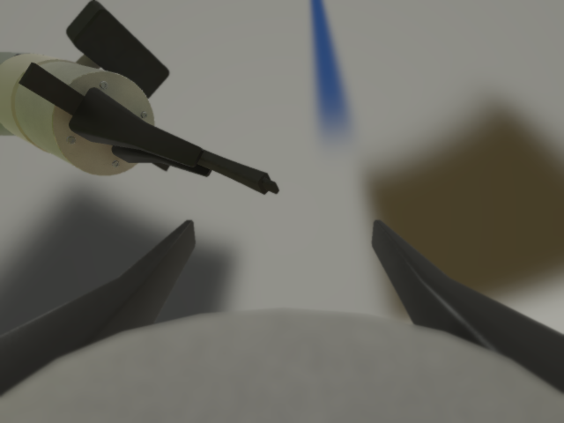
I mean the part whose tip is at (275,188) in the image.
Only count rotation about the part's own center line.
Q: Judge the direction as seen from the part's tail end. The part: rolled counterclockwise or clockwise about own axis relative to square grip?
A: Counterclockwise
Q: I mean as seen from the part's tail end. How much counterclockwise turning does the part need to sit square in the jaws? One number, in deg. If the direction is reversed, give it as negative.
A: -16.9
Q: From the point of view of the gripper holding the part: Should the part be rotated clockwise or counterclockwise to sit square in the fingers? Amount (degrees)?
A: 16.9° clockwise
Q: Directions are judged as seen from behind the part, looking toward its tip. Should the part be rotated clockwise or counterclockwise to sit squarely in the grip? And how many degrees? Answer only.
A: 16.9° clockwise
